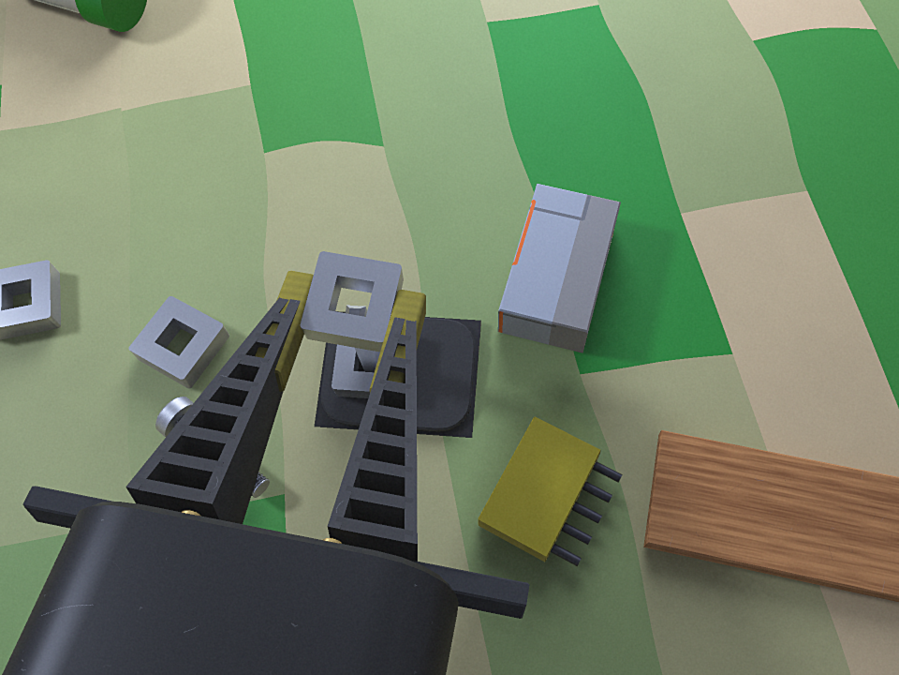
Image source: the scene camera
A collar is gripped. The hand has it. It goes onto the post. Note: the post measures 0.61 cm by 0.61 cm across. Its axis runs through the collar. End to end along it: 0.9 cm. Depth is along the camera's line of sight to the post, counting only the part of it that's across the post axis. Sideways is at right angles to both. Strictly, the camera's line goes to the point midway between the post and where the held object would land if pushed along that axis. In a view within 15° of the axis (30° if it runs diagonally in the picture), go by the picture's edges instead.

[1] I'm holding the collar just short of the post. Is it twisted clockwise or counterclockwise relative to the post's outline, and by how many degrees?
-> Clockwise, 6 degrees.
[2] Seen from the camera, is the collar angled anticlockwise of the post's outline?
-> No
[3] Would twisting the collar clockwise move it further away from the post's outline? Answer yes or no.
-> Yes
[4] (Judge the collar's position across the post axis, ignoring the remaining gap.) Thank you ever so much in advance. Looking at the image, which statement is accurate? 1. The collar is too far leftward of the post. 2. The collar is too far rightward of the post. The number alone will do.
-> 2
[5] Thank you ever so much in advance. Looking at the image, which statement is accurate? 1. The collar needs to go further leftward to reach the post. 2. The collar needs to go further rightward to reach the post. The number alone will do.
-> 1
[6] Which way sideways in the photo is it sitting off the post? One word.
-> right
